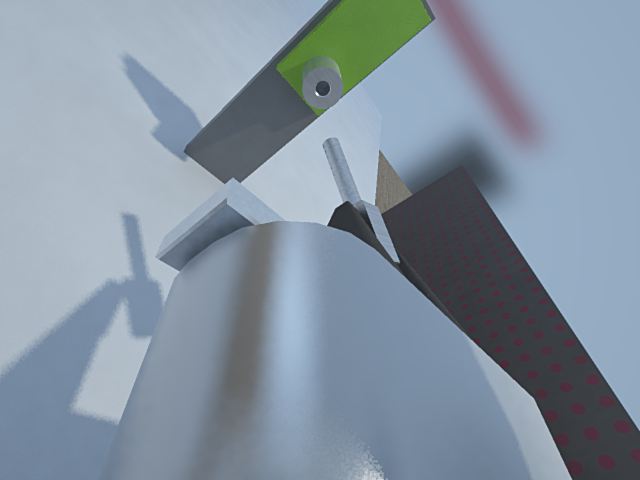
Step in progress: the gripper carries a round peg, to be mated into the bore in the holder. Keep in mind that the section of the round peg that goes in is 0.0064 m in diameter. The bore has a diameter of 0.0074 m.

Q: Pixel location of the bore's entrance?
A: (322, 88)

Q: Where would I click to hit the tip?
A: (330, 142)

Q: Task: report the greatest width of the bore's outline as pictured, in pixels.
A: 15 px

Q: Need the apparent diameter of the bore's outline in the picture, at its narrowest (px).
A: 15 px

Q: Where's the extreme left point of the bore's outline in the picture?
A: (315, 90)

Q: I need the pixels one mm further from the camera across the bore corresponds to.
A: 2.0

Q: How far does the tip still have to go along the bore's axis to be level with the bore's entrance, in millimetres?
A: 56.2 mm

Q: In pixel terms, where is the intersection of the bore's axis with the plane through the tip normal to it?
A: (329, 143)

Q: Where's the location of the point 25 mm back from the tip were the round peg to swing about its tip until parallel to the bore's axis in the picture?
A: (334, 179)

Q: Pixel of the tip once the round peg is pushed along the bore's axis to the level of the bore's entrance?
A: (323, 88)

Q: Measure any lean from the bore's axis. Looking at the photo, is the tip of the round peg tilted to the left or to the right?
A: To the left.

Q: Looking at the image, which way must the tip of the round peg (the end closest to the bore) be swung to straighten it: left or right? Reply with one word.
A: right

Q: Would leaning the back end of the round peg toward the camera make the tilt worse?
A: No

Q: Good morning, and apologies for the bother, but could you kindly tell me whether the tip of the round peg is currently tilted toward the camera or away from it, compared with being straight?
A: Toward

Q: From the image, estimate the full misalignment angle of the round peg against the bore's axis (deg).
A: 30°
